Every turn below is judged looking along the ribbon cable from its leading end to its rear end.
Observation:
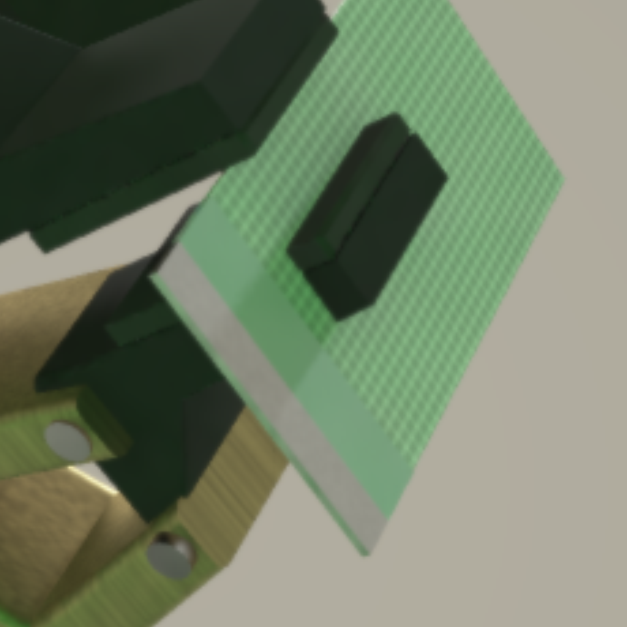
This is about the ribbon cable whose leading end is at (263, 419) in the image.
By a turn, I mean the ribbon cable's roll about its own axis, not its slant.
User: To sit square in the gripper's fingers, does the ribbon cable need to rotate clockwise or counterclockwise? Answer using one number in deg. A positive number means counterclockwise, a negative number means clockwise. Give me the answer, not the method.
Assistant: 2
